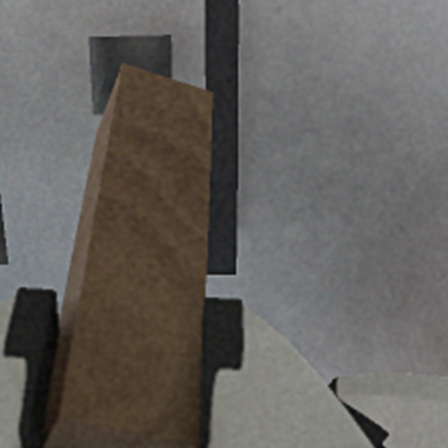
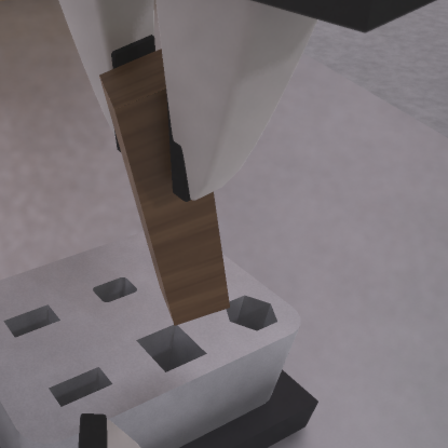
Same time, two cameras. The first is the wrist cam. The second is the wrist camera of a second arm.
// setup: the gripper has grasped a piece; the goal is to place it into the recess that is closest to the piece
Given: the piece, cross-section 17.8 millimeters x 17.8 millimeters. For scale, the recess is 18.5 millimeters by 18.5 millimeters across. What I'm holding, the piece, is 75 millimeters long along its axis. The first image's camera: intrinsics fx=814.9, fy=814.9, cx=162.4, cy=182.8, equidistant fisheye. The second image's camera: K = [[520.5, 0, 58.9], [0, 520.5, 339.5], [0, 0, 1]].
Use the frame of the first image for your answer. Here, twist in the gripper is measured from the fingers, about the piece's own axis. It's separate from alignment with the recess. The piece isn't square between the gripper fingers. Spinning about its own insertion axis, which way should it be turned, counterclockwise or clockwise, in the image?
counterclockwise
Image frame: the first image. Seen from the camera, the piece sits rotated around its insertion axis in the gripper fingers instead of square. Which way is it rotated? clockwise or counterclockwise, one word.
clockwise
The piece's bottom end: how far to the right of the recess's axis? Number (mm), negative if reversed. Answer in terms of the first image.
5.7
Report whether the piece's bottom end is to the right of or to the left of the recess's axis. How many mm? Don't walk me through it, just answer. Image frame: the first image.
5.7 mm right
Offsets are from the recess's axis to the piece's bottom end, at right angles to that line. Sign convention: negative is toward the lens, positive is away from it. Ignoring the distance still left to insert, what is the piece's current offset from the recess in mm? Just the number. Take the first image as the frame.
-1.4
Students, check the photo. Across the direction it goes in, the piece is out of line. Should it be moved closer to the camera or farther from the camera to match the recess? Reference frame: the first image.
Farther
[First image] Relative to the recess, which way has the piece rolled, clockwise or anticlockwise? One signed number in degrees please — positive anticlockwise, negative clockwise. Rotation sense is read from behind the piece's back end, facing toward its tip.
-21.2
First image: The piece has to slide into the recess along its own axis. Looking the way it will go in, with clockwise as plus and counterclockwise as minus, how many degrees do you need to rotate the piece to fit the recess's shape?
-21.2°
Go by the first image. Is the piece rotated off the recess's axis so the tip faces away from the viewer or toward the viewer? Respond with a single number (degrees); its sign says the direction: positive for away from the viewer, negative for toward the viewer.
-19.0
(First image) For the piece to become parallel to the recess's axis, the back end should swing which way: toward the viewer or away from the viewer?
Toward
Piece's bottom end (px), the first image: [153, 112]
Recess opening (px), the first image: [131, 75]
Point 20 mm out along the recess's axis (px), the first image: [125, 102]
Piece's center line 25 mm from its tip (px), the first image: [142, 201]
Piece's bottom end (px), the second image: [193, 297]
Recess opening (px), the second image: [171, 346]
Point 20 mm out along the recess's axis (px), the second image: [178, 306]
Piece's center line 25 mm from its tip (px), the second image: [181, 241]
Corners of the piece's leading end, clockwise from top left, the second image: [159, 287], [211, 270], [230, 307], [174, 326]
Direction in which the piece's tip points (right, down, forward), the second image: [0.33, 0.59, 0.74]
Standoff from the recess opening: 28.2 mm
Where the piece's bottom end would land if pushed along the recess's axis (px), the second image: [181, 356]
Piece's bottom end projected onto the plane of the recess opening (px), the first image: [157, 74]
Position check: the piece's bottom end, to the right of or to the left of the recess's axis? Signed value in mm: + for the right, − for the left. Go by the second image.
4.3
